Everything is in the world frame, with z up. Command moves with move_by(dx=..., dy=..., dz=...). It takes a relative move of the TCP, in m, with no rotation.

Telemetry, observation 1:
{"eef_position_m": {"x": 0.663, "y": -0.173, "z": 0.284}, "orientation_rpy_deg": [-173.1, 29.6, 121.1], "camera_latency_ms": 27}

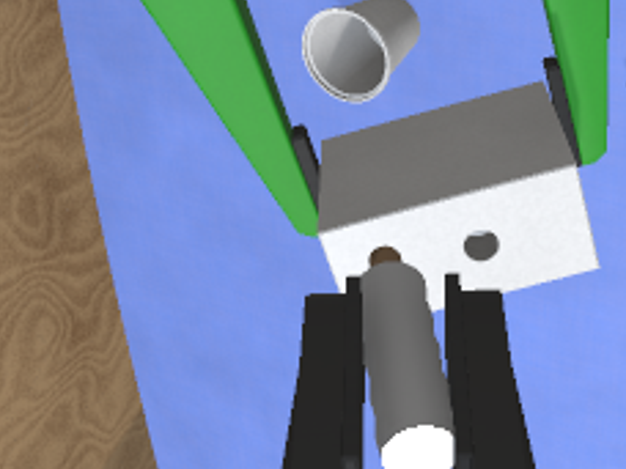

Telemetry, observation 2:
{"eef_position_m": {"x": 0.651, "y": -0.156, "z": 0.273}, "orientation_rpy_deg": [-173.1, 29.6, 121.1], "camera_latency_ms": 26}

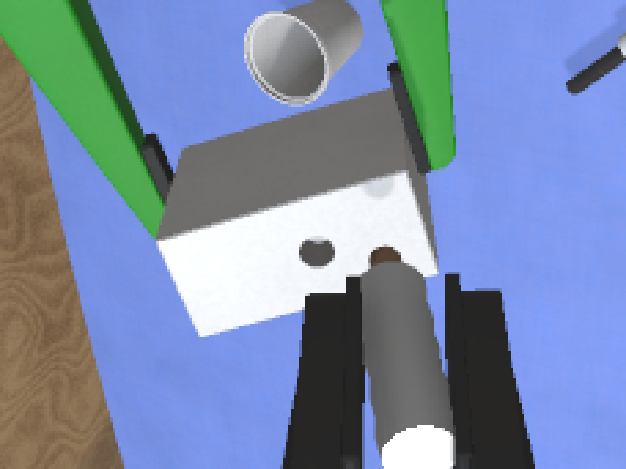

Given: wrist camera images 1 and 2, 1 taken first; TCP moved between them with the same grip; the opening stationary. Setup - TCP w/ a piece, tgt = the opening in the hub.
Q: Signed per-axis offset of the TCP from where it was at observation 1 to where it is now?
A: {"x": -0.012, "y": 0.017, "z": -0.011}
